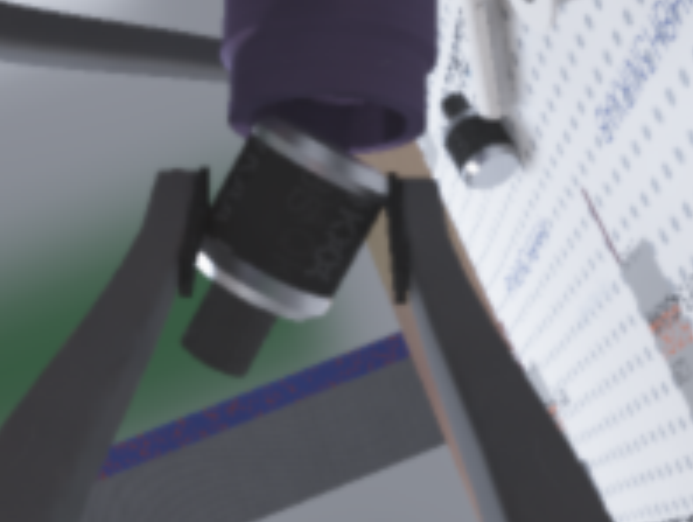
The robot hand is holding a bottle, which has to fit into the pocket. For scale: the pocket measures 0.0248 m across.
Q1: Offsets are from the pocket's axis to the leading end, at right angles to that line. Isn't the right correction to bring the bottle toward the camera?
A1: No
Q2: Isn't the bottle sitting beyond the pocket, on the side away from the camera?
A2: No
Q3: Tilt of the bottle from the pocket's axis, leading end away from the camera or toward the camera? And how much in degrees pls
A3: Toward, 22°
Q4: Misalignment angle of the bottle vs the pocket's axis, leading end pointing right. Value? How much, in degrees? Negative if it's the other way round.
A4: 28
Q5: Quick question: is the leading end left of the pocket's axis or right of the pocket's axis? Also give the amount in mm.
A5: Right, 0.5 mm
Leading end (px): (330, 145)
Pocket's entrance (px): (327, 125)
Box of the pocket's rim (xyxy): [247, 97, 409, 150]
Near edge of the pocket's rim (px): (328, 97)
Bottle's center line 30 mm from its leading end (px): (232, 323)
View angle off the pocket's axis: 71°
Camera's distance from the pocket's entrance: 17.7 cm
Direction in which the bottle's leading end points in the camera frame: [0.49, -0.87, -0.09]
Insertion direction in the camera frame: [0.03, -0.96, 0.28]
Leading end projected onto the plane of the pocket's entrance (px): (331, 111)
